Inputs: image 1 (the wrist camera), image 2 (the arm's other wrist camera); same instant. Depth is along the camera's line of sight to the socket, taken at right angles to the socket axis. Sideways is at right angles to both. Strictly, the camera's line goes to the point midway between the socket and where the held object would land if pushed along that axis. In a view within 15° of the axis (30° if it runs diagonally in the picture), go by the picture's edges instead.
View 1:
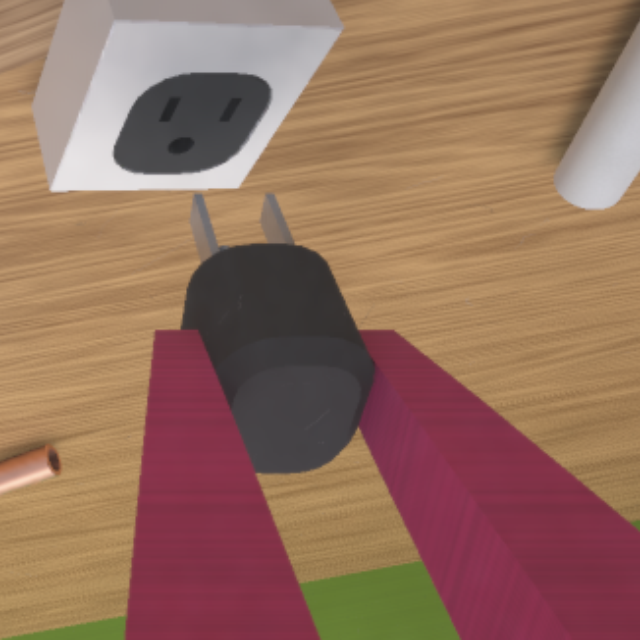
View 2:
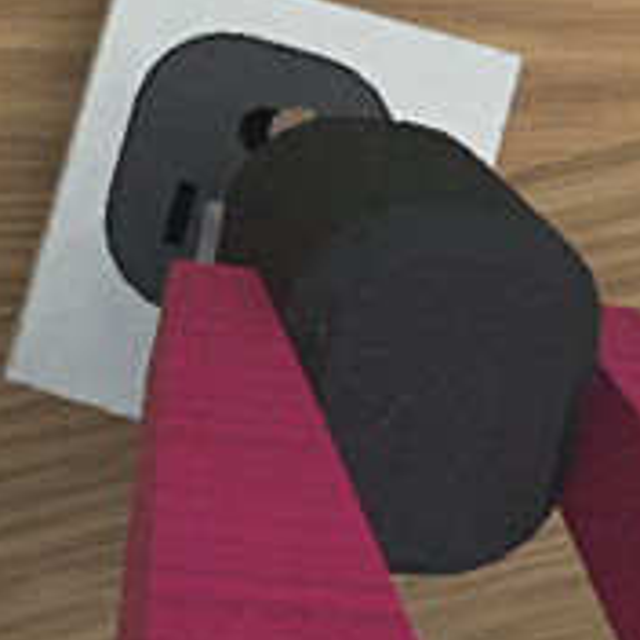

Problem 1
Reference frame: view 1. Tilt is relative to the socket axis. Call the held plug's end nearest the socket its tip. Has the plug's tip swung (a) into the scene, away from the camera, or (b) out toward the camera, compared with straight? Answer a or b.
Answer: a
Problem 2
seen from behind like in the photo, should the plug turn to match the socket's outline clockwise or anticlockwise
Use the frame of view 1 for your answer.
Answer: clockwise
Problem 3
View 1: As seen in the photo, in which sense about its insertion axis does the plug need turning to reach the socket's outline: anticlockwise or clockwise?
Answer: clockwise
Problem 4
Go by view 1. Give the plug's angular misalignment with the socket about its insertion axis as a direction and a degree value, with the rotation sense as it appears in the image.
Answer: anticlockwise 9.2 deg
